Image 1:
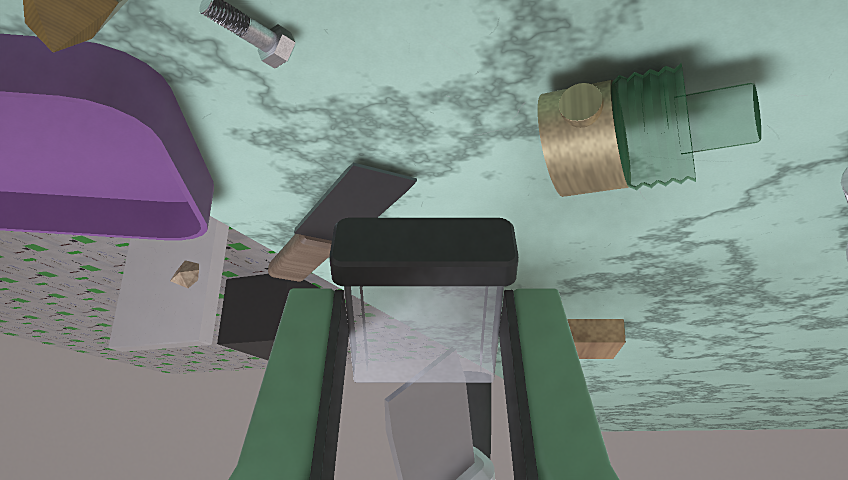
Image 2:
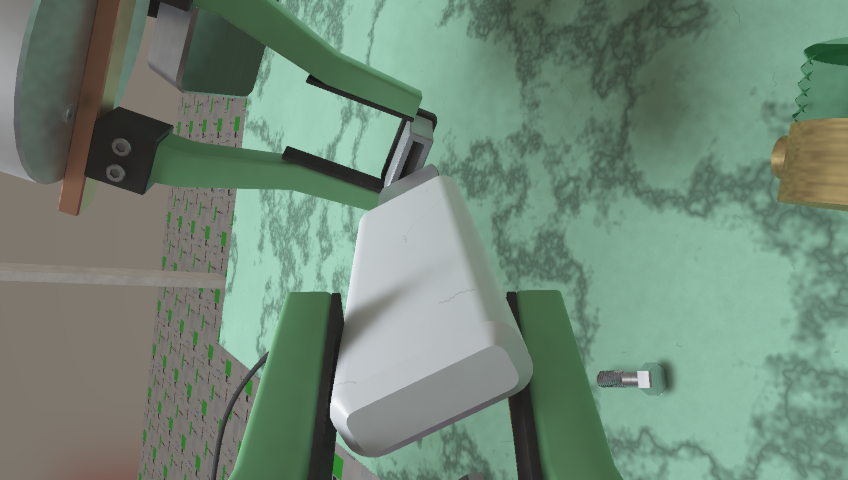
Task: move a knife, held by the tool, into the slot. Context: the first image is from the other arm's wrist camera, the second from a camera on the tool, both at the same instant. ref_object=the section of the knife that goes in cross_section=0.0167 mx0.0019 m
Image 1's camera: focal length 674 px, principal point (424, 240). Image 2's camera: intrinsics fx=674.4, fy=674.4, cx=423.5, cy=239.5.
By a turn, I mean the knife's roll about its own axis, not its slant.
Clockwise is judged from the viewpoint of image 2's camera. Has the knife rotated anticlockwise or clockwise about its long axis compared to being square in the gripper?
Anticlockwise
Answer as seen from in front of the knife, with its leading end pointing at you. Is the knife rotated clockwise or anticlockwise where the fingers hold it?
Clockwise
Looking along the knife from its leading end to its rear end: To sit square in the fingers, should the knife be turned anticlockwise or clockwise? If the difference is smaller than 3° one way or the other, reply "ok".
Anticlockwise
